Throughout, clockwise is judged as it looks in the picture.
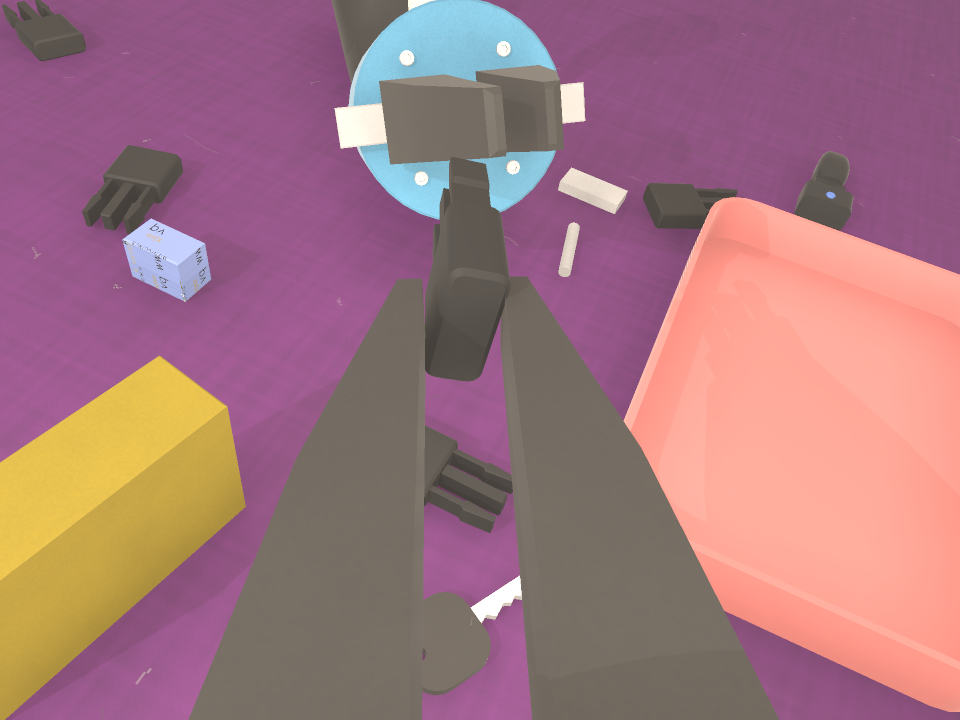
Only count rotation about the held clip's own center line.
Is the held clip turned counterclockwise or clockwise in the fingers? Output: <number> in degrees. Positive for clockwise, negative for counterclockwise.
14
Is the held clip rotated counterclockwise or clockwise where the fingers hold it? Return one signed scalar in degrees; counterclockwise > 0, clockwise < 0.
-14
